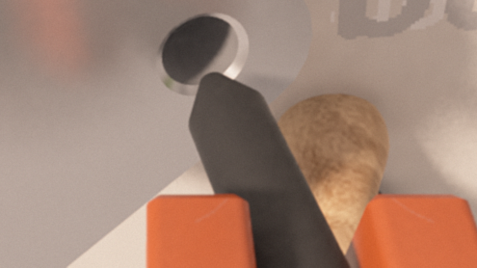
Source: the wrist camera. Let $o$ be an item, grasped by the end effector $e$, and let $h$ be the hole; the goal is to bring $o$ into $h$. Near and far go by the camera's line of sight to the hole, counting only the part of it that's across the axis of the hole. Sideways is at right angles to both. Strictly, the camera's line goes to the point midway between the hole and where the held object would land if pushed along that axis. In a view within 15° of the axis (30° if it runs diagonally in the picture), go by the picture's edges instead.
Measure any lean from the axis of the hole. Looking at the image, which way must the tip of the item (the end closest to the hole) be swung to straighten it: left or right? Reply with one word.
left

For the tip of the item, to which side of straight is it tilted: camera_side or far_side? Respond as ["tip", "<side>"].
["tip", "camera_side"]

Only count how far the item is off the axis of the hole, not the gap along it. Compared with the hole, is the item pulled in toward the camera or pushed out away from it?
Pushed out

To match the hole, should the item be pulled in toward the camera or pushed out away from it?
Pulled in

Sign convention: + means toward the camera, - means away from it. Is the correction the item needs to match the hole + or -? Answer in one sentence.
The correction is +.
